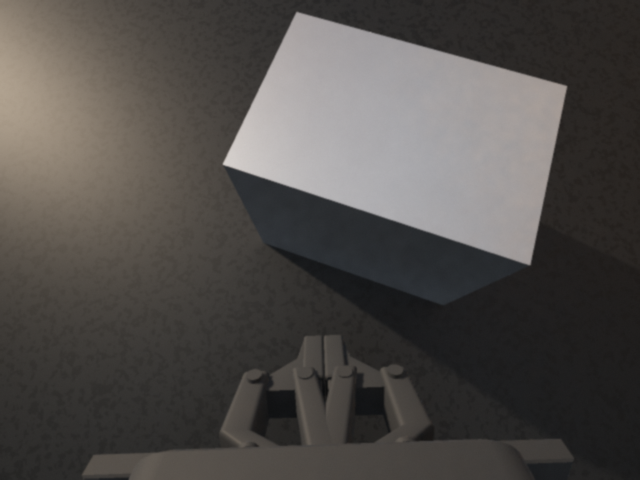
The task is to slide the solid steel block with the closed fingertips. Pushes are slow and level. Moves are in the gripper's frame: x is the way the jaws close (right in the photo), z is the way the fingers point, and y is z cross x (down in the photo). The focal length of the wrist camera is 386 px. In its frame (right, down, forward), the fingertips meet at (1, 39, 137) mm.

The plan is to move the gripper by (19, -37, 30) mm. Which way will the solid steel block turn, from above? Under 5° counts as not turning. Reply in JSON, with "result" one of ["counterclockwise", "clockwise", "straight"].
{"result": "straight"}

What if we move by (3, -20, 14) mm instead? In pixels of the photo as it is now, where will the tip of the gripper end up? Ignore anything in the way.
(330, 281)
